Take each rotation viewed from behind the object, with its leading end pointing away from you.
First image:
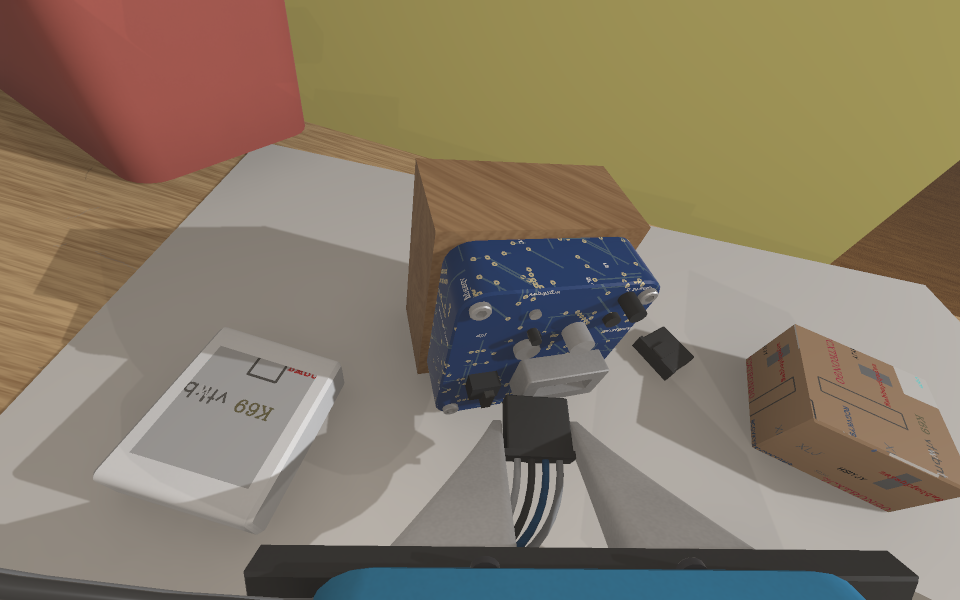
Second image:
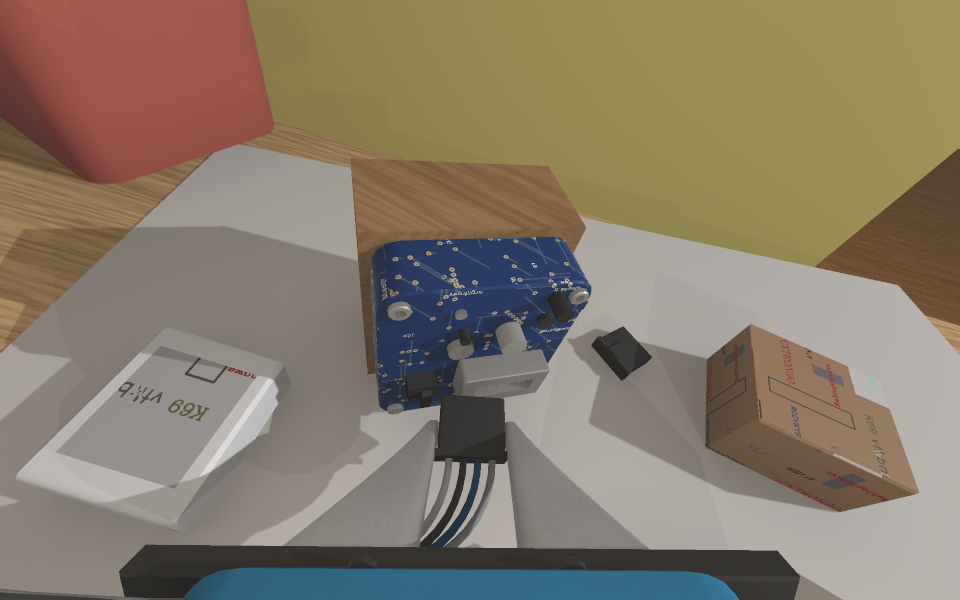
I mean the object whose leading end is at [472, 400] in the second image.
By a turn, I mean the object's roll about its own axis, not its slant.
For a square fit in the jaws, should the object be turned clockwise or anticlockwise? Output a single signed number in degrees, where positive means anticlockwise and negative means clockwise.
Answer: 6
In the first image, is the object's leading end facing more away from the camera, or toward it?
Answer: Away
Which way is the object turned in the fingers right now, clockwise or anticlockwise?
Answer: Clockwise
